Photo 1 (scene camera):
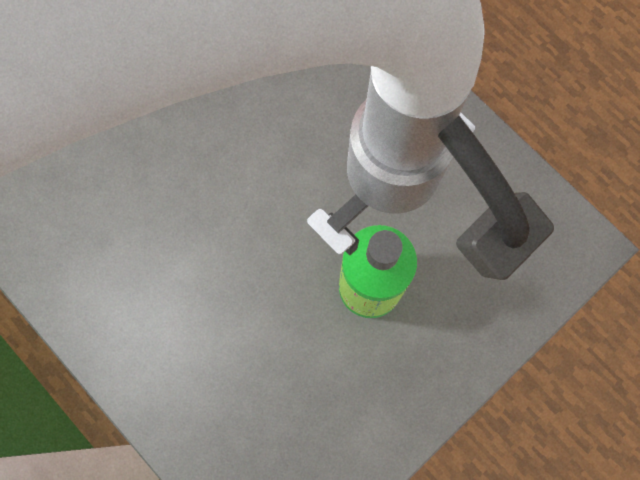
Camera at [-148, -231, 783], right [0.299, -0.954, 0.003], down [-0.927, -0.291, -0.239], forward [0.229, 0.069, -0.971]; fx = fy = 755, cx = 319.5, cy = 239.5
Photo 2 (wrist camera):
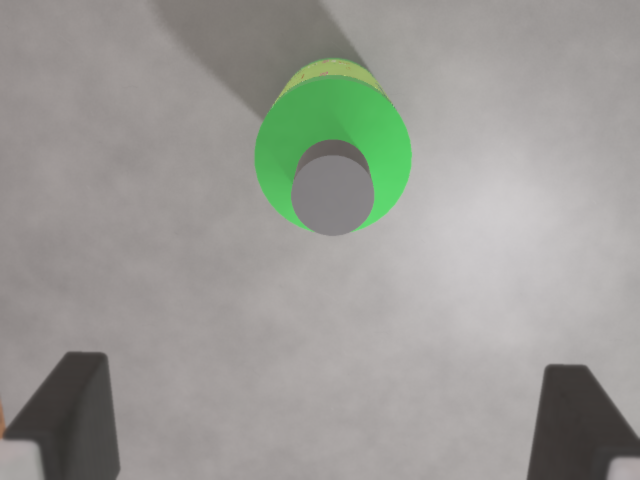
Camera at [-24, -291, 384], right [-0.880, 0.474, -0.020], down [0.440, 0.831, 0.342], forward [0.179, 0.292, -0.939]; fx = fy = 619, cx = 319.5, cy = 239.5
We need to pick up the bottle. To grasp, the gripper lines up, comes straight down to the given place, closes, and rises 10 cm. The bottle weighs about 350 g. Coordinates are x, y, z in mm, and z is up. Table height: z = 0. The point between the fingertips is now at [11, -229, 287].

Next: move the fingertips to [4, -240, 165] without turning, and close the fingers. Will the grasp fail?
No

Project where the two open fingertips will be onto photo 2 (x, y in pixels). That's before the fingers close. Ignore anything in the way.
[224, 182] and [438, 187]

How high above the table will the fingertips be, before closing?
165 mm

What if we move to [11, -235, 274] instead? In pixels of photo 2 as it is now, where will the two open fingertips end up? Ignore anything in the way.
[120, 352] and [503, 362]

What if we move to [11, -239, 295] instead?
[69, 401] and [528, 413]

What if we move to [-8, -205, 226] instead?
[288, 322] and [562, 329]

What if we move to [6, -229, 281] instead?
[148, 384] and [550, 395]
